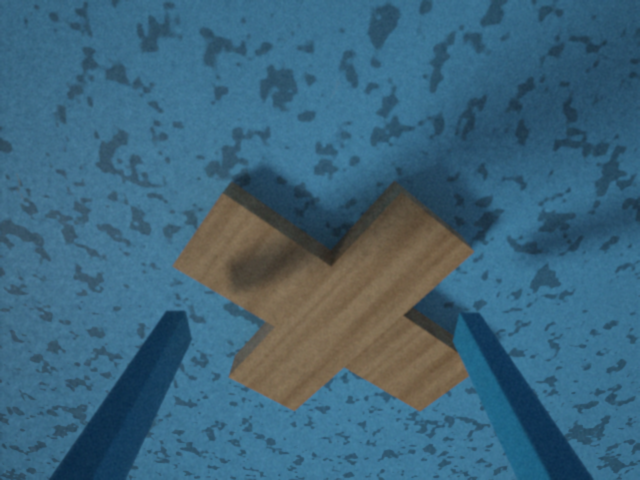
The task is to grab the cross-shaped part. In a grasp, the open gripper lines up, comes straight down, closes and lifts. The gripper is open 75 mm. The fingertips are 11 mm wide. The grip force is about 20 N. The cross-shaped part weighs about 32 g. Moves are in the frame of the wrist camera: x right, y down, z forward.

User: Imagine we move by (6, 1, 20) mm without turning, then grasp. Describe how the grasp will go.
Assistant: It's held firmly, and lifts cleanly.

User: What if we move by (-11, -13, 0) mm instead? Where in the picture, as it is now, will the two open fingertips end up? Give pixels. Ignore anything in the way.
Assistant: (149, 280) and (415, 282)

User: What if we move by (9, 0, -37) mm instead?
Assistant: (160, 377) and (590, 380)

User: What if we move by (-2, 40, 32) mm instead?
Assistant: (217, 412) and (418, 414)
